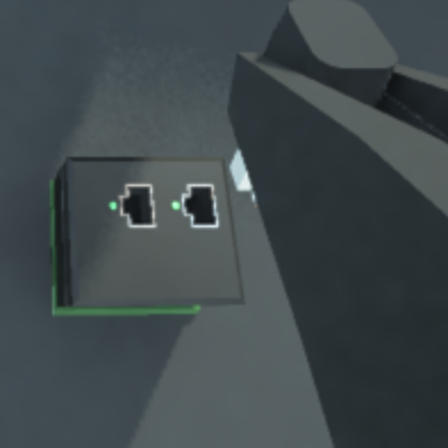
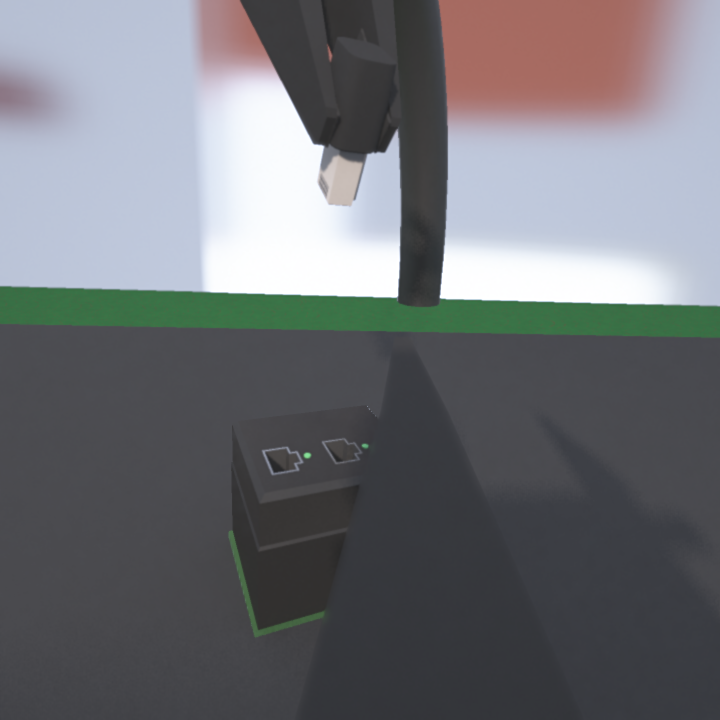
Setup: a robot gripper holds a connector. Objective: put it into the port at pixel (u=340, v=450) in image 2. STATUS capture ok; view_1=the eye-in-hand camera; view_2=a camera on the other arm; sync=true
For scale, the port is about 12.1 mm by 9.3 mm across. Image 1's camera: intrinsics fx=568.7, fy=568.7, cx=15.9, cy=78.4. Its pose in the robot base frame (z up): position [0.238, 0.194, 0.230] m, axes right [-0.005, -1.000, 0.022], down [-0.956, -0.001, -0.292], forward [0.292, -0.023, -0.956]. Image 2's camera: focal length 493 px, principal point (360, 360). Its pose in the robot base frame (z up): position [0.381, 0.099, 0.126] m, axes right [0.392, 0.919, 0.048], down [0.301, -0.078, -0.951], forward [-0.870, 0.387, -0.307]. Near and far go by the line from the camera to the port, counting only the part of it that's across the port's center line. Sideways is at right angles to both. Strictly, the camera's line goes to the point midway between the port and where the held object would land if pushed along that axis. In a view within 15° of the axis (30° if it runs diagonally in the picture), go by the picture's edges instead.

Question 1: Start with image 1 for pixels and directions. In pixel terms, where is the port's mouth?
(140, 205)
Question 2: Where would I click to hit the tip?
(263, 179)
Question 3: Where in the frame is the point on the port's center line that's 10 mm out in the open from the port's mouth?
(148, 200)
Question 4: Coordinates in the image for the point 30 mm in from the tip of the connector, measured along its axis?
(327, 55)
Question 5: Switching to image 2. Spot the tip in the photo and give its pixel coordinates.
(333, 194)
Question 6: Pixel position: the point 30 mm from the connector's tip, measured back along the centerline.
(361, 73)
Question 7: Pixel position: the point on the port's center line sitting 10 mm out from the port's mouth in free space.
(342, 423)
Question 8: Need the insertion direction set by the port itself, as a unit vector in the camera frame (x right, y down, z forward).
[-0.08, 0.92, 0.37]
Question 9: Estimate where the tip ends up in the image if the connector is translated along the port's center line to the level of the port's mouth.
(319, 440)
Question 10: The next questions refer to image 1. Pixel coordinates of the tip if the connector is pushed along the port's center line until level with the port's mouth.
(157, 229)
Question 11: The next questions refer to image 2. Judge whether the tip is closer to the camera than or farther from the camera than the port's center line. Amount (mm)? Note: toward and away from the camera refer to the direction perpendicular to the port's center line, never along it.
Farther, 5 mm
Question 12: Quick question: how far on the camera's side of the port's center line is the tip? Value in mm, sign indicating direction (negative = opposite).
-5
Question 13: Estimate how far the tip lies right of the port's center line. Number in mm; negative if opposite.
-7
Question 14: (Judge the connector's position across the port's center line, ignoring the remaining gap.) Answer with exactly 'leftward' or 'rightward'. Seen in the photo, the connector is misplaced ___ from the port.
leftward
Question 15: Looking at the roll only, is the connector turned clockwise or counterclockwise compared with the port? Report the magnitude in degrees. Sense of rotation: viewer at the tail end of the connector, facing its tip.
Clockwise, 1 degree
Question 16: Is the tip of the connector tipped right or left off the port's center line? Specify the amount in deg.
Left, 10 degrees
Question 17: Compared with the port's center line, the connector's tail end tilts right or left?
Right
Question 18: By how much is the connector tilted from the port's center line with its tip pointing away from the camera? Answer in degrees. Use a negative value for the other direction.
22
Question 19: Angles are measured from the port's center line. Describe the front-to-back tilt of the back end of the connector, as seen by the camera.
Leaning toward the camera
